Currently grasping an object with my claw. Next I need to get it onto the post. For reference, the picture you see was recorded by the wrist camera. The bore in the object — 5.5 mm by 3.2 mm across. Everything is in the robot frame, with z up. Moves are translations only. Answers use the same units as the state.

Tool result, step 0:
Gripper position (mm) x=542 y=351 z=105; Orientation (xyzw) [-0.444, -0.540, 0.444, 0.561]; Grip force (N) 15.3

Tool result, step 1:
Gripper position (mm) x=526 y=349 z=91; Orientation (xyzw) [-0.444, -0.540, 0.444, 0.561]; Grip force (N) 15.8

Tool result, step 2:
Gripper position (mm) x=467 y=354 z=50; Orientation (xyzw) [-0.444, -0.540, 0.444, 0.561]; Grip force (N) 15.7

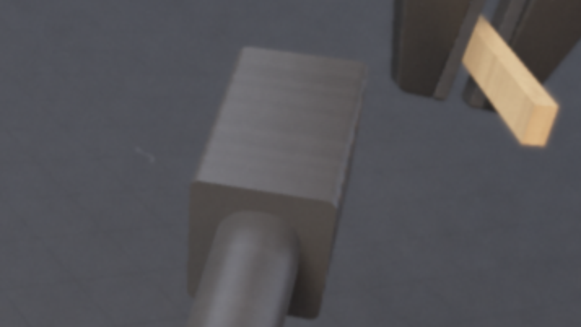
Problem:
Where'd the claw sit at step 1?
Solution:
x=526 y=349 z=91
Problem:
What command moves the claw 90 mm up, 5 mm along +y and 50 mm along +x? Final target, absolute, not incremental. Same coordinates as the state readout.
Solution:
x=517 y=359 z=140
